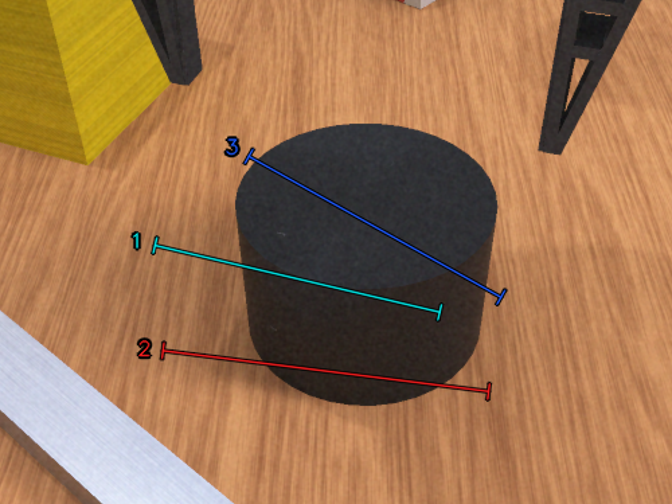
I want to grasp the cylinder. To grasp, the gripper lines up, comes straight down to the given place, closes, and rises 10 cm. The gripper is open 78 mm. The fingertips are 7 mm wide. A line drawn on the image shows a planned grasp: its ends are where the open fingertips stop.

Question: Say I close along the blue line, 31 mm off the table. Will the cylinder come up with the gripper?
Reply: Yes.
